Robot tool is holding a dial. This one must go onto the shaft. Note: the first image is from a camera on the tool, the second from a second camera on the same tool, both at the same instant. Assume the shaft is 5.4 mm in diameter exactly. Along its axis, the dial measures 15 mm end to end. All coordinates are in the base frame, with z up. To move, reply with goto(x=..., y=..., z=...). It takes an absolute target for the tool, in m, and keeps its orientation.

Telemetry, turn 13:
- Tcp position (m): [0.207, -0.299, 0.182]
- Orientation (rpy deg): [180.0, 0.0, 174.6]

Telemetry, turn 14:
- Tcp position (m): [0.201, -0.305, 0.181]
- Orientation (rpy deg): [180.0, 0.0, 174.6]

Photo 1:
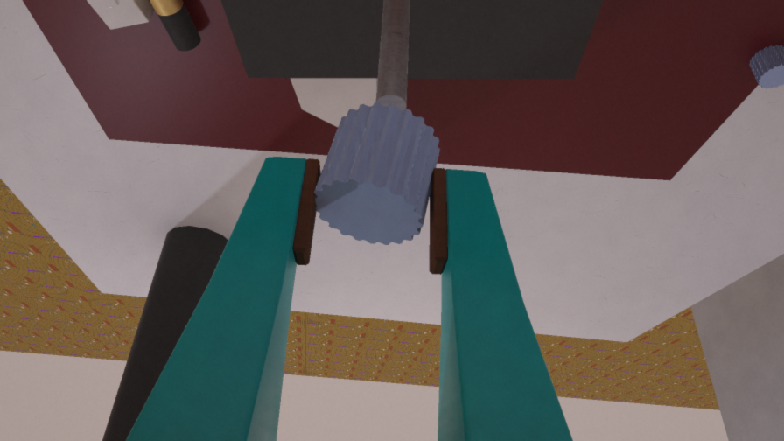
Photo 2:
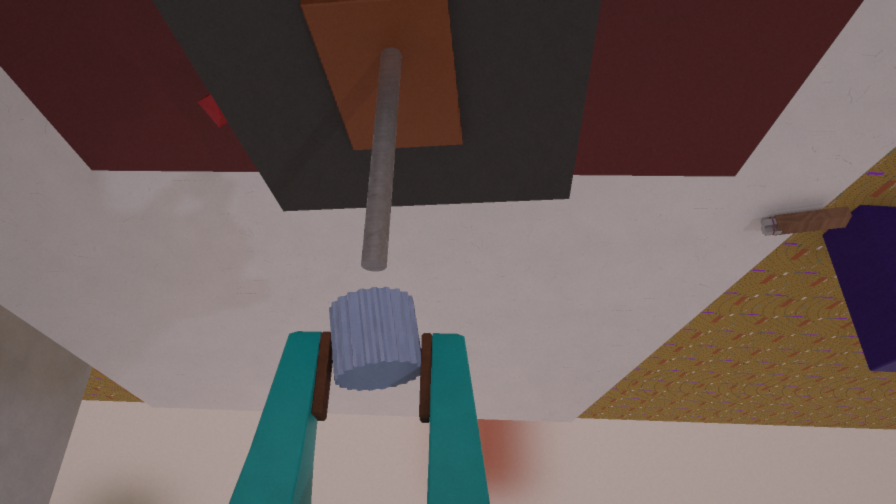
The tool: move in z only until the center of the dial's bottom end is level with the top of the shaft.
goto(x=0.201, y=-0.305, z=0.172)

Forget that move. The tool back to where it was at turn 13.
goto(x=0.207, y=-0.299, z=0.182)
